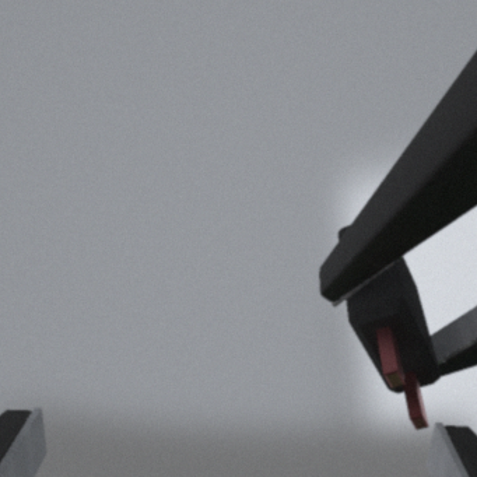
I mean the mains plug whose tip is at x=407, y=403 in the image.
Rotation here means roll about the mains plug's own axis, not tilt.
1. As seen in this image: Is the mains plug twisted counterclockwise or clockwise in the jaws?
clockwise
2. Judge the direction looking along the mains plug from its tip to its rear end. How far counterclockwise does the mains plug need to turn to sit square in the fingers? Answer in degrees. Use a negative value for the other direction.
22
